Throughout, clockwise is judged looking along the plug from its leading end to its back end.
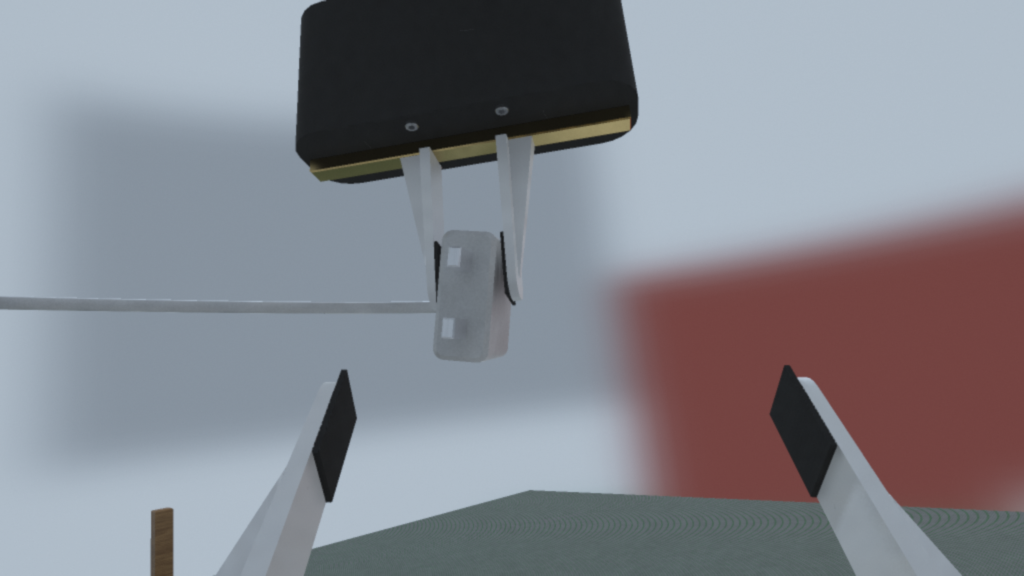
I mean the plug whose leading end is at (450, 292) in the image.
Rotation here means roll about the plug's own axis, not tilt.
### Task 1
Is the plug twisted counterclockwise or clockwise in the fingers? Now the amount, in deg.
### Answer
Clockwise, 11 degrees
